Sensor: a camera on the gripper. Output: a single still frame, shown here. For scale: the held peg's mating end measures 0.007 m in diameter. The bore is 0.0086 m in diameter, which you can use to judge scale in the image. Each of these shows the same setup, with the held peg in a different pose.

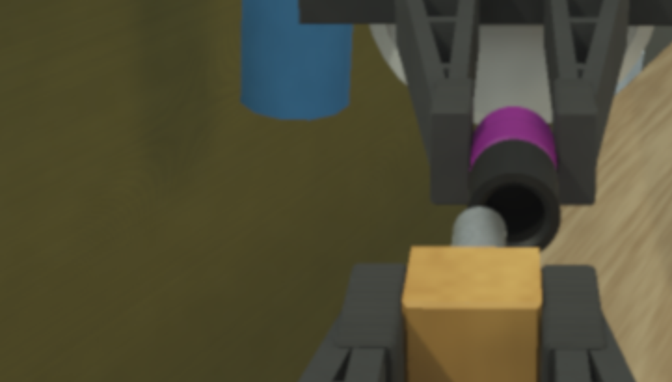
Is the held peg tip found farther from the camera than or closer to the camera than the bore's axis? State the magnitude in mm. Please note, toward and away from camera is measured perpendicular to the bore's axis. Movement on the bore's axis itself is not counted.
Farther, 0.3 mm
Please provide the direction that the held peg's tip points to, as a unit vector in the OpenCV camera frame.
[0.01, -0.32, 0.95]

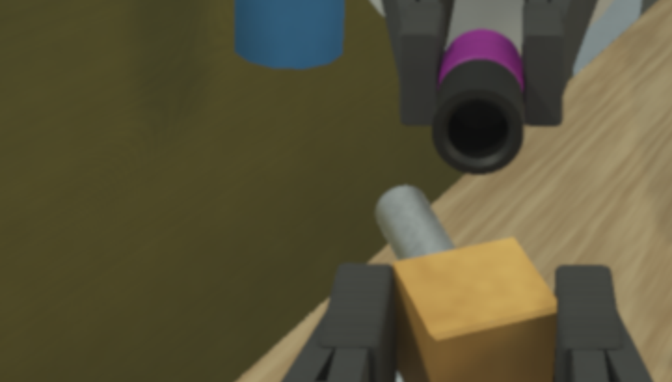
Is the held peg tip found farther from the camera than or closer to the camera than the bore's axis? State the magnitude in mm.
Farther, 6.4 mm
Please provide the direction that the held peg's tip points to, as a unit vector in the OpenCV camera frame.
[-0.37, -0.46, 0.81]

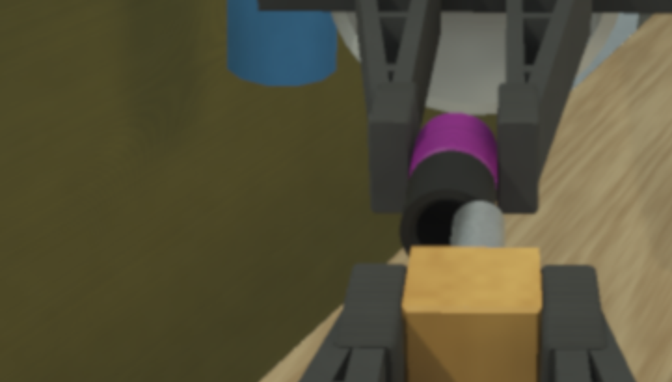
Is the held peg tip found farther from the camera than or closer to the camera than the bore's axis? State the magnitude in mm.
Closer, 2.0 mm
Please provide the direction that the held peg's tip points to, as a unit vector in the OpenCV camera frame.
[0.01, -0.36, 0.93]
